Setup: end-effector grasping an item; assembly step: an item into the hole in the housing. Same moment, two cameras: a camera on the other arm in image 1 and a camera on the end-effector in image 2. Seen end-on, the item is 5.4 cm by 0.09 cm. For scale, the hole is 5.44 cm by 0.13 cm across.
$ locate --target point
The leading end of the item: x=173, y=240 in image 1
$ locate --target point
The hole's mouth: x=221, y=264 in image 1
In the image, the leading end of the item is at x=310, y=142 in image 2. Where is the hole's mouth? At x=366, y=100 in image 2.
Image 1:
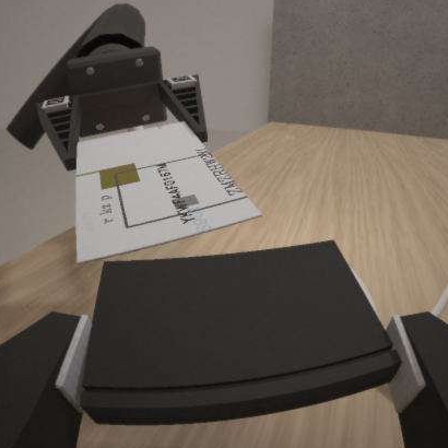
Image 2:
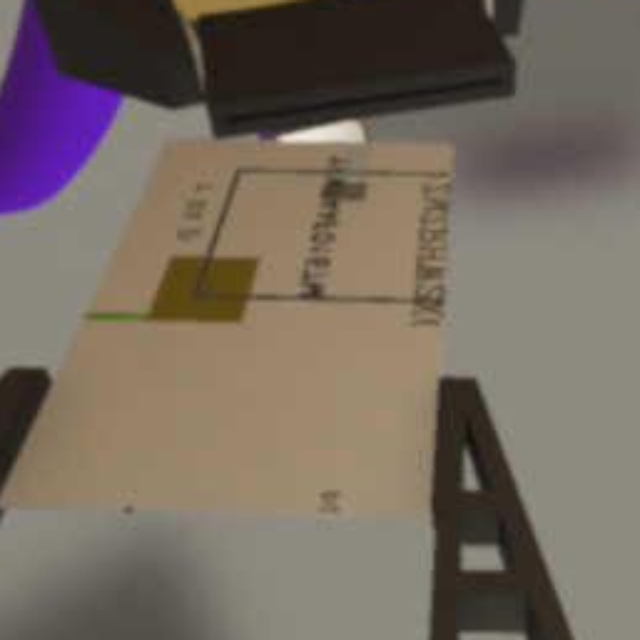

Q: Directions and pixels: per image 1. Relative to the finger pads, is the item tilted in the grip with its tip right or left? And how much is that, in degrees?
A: 0°
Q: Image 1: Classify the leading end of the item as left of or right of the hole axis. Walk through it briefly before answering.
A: Tip at x=173, y=240, hole at x=221, y=264
Gap along the axis ≈ 8.5 mm
Pushed straight in, it lands at x=173, y=262
Its miss has a component of 48.4 px left
Scale that way ≈ 3.91 px/mm
Offset = 48.4 / 3.91 = 12.4 mm
So: left
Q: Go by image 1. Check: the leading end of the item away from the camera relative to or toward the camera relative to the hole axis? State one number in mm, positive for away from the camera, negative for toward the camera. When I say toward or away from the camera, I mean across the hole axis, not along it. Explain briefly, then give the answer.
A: Image 1: tip at x=173, y=240, hole at x=221, y=264
Image 2: tip at x=310, y=142, hole at x=366, y=100
Let g be the gap along the axis, d the offset away from image 1's camera, and s the offset to the right in image 1
s ≈ -12.4 mm
In image 1 it looks 8.3 mm out along the axis: 0.7 g - 0.71 d - 0.07 s = 8.3
In image 2 it looks 4.0 mm out along the axis: 0.49 g - 0.86 d + 0.16 s = 4.0
Solving: g = 8.4 mm, d = -2.2 mm
So: -2.2
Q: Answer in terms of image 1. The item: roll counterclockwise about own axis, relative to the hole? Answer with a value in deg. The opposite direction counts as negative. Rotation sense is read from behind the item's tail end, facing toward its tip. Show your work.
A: Across its tip, its midline runs from x=82, y=262 to x=257, y=216
Matched to the hole, that would run from x=81, y=260 to x=257, y=219
So it's rolled about 2° clockwise
So: -2
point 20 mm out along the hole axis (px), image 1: x=214, y=218
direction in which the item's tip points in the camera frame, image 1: [0.40, 0.37, -0.84]
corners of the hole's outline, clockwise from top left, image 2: x=230, y=116, x=496, y=79, x=496, y=85, x=232, y=122
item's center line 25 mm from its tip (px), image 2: x=289, y=221
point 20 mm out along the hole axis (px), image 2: x=384, y=155
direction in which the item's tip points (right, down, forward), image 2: [0.03, -0.72, 0.70]
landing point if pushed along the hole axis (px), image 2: x=304, y=120
